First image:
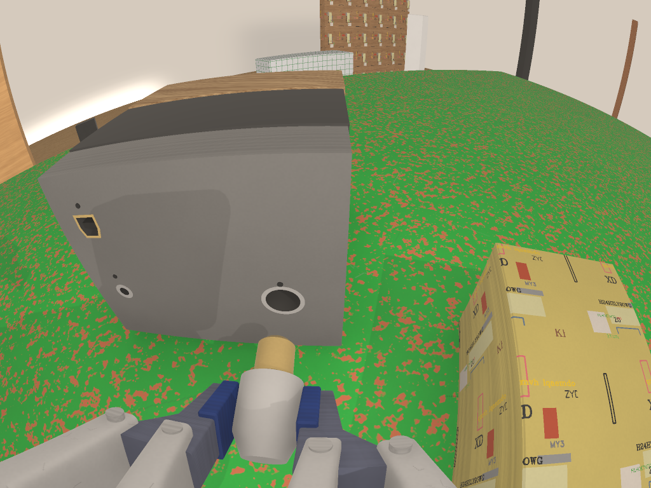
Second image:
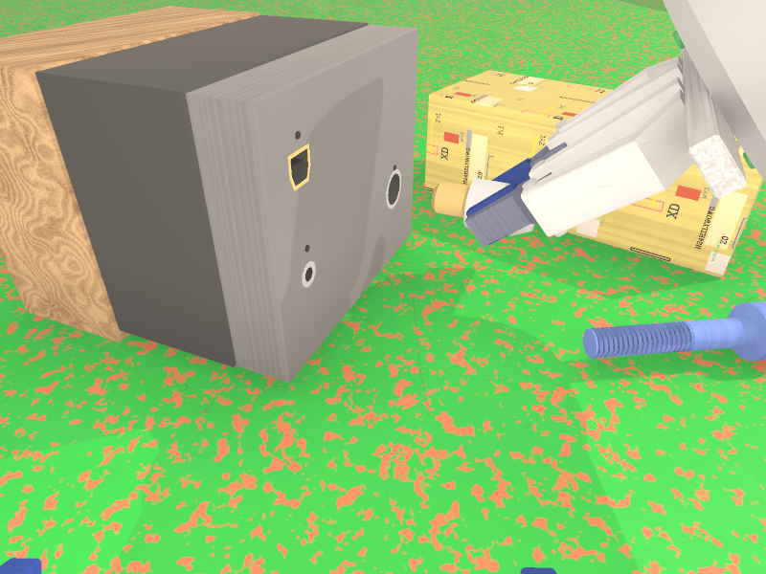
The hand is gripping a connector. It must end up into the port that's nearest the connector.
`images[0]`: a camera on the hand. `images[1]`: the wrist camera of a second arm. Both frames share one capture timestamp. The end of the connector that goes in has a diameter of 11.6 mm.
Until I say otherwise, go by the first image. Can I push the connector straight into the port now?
Yes. It's lined up and straight, so slide it straight in.
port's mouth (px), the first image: (282, 301)
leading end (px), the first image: (277, 341)
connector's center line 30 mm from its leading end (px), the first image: (266, 434)
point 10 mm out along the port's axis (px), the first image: (279, 324)
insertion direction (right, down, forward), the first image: [0.02, -0.65, 0.76]
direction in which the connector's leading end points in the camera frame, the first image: [0.02, -0.65, 0.76]
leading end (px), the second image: (434, 196)
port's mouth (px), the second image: (393, 189)
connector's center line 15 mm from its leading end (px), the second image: (473, 203)
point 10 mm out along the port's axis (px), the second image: (418, 193)
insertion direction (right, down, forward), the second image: [-0.92, -0.22, 0.33]
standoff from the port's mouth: 16.6 mm
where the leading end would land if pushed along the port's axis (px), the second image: (393, 189)
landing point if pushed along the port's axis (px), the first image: (282, 300)
